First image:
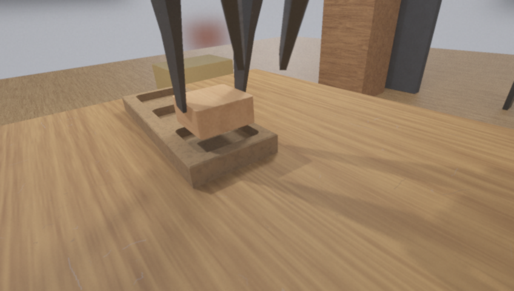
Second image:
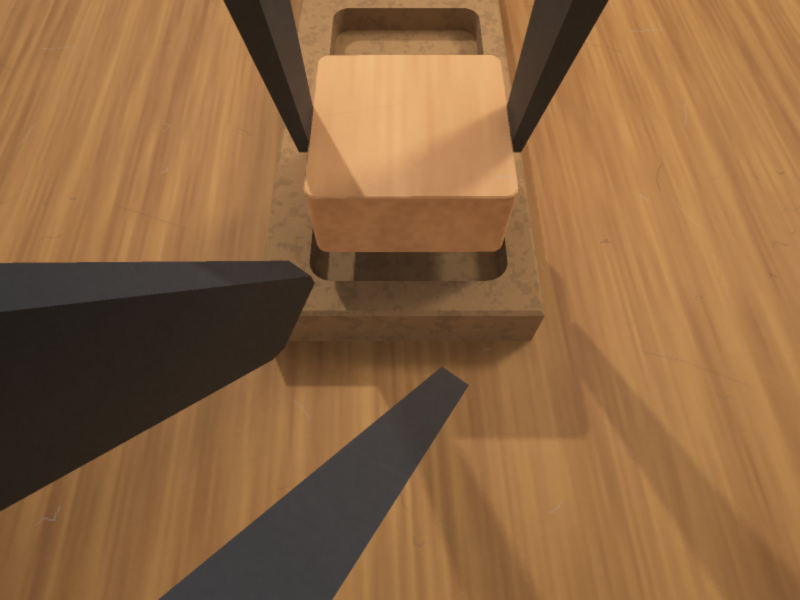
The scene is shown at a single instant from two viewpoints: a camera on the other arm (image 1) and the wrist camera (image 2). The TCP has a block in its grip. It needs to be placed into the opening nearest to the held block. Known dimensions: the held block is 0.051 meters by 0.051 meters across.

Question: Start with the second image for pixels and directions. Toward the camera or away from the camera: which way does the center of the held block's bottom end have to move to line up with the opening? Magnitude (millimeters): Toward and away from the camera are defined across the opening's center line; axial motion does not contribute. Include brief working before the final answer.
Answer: The second image: leading end at [408, 180], opening at [407, 200]
The first image: leading end at [215, 121], opening at [216, 131]
Let g be the gap along the axis, d the offset away from the second image's camera, and s the offset to the right in the second image
s ≈ 0.2 mm
In the second image it looks 5.9 mm out along the axis: 0.63 g + 0.78 d = 5.9
In the first image it looks 8.7 mm out along the axis: 0.91 g + 0.38 d + 0.17 s = 8.7
Solving: g = 9.6 mm, d = -0.2 mm
Answer: away, 0.2 mm
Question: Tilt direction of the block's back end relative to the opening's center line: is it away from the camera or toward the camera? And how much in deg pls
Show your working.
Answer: If it were straight, the block would be seen about 41° from end-on
It's seen about 41° from end-on
Its back end leans 41 - 41 = 0°
Answer: 0 degrees
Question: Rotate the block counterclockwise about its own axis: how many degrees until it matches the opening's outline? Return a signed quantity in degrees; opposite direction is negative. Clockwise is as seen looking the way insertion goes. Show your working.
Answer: Across its leading end, its midline runs from [322, 180] to [494, 180]
Matched to the opening, that would run from [322, 180] to [494, 180]
So it's rolled about 0°
Answer: 0
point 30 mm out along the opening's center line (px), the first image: [212, 99]
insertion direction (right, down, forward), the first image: [0.04, 0.88, 0.48]
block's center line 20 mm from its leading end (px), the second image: [409, 129]
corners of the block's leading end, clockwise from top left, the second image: [328, 119], [488, 118], [503, 252], [316, 252]
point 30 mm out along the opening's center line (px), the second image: [409, 127]
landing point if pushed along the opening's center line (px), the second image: [408, 201]
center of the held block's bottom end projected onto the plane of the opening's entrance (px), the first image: [216, 131]
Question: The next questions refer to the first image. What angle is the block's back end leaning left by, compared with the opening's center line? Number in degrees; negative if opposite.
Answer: 0
